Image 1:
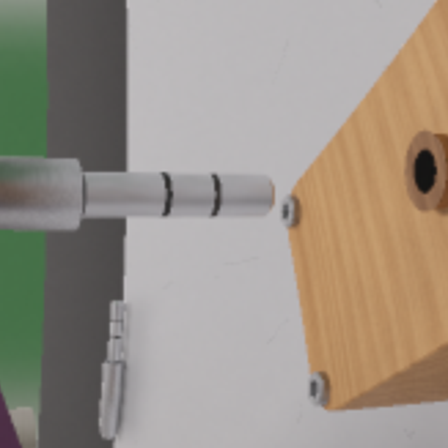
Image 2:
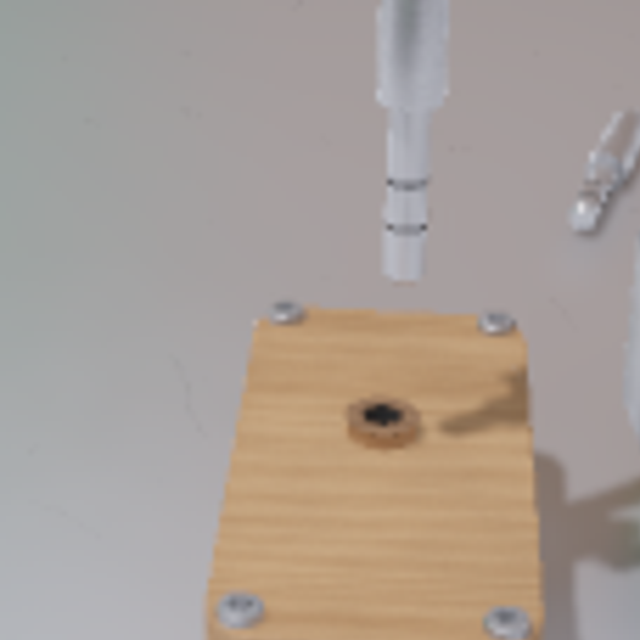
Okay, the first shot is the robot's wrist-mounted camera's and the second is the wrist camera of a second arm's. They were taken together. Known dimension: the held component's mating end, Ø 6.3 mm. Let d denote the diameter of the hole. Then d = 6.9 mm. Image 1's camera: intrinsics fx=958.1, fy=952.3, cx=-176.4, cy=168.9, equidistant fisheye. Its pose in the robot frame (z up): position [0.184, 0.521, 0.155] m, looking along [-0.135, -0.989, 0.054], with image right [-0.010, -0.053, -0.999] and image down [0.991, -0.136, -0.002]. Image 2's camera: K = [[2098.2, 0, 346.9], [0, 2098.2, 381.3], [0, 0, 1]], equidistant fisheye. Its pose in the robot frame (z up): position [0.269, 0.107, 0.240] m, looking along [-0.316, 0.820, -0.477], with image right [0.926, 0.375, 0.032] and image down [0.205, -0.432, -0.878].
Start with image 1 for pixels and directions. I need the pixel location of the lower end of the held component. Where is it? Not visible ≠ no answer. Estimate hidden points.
(269, 195)
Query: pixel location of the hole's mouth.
(425, 171)
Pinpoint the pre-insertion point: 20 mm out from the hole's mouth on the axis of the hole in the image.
(315, 170)
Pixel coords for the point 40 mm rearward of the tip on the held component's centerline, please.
(5, 193)
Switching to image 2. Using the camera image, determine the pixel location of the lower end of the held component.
(403, 278)
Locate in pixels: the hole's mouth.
(382, 415)
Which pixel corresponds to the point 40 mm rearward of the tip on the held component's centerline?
(413, 37)
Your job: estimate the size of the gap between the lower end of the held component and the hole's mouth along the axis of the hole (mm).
27 mm
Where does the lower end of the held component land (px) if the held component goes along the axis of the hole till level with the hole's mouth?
(396, 425)
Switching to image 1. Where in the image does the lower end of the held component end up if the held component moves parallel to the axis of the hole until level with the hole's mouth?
(418, 194)
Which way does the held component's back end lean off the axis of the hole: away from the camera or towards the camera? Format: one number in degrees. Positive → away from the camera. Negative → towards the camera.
0
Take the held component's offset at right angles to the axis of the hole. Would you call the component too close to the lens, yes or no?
No
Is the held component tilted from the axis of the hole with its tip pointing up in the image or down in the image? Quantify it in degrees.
0°
